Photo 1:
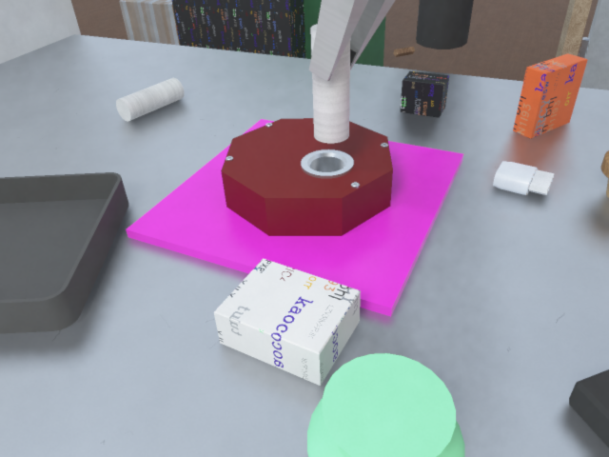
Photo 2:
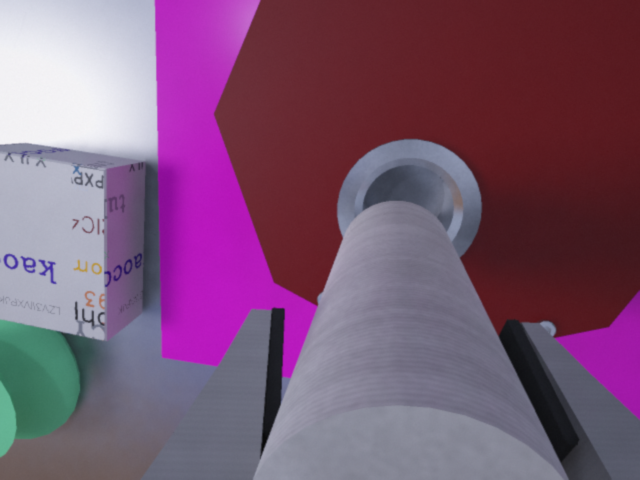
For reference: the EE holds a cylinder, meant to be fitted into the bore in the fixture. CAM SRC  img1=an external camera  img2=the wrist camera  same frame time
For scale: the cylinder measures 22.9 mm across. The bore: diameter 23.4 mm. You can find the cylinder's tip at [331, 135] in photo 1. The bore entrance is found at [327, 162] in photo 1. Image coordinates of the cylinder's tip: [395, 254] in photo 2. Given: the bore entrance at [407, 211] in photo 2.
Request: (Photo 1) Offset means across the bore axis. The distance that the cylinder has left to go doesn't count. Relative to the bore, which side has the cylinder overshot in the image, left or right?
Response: Right
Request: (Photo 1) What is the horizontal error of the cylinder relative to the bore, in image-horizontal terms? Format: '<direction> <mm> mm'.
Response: right 3.2 mm
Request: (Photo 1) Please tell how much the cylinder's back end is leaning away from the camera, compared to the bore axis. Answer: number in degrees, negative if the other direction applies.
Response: 0.0
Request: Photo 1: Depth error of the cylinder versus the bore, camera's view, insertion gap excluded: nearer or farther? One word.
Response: nearer
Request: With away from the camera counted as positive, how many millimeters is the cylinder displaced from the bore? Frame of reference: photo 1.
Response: -4.5 mm
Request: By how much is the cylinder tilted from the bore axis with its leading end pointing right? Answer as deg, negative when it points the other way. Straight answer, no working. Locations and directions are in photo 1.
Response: 0.0
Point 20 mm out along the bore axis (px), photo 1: [326, 135]
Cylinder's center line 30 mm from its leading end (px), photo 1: [331, 90]
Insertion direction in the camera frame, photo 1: [0.04, 0.80, 0.60]
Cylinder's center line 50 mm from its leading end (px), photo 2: [401, 395]
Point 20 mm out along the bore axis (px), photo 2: [411, 231]
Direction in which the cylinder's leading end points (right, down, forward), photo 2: [0.15, -0.26, 0.95]
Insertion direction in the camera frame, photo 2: [0.15, -0.26, 0.95]
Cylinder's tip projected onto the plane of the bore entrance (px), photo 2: [394, 228]
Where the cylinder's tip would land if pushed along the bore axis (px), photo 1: [331, 165]
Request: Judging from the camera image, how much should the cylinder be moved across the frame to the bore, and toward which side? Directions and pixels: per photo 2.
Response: 3.3 mm toward the right
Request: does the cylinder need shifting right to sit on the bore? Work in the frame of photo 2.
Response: yes
